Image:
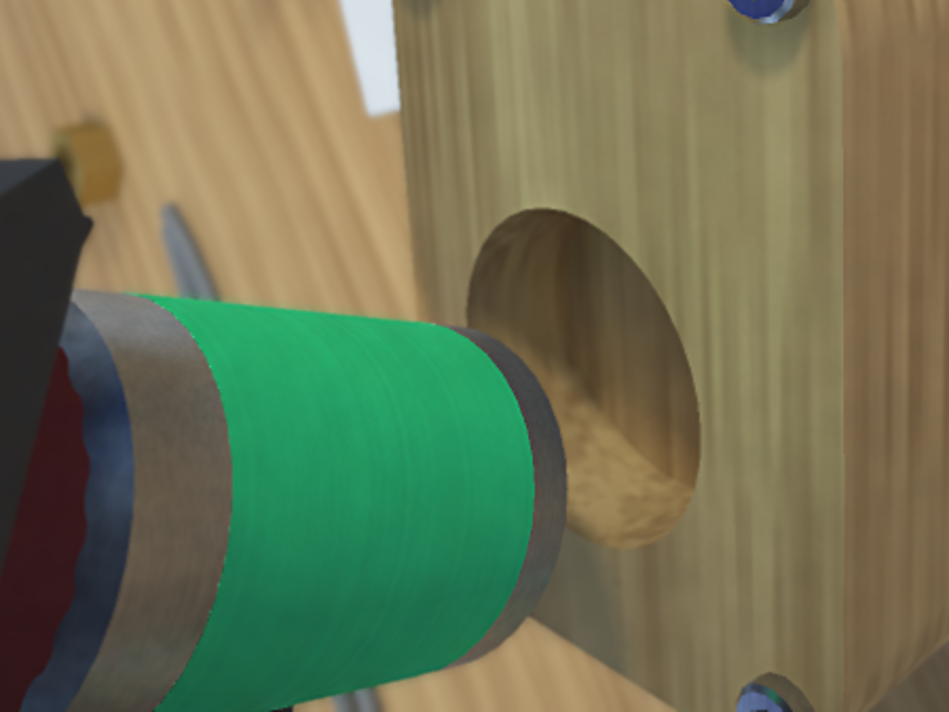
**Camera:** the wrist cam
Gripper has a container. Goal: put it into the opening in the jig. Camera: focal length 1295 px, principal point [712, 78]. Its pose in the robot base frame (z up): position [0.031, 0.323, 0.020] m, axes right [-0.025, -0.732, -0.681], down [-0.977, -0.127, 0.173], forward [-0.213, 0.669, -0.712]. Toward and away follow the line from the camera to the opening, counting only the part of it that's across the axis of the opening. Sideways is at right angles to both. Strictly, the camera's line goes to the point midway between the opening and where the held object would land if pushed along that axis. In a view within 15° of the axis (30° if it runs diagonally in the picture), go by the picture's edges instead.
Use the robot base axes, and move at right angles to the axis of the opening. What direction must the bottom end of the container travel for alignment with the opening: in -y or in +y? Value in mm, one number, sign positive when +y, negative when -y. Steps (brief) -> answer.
Move down in the image ≈ -4.0 mm, along [-0.84, -0.54, 0.00]
Move away from the camera ≈ -4.2 mm, along [-0.54, 0.84, 0.00]
y: -4.0 × -0.54 + -4.2 × 0.84 = -1.4 mm
Answer: -1.4
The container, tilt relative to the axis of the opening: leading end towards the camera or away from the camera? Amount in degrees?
22° away
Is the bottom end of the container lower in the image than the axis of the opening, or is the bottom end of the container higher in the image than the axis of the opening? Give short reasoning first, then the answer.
Leading end at [452, 490], opening at [573, 379]
Gap along the axis ≈ 11.5 mm
Pushed straight in, it lands at [565, 436]
Its miss has a component of 48.6 px down in the image
Scale that way ≈ 12.23 px/mm
Offset = 48.6 / 12.23 = 4.0 mm
Answer: Lower
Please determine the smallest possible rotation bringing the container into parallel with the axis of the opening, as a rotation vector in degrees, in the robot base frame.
[-10, -24, 0]
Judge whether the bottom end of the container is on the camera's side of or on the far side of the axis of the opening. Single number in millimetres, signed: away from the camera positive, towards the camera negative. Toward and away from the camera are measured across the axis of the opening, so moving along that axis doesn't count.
4.2
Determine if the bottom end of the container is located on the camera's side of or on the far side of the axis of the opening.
Far side
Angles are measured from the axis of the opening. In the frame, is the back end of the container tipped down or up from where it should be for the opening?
up
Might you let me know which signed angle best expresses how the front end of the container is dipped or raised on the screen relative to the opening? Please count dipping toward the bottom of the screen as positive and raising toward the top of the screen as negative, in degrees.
+15°
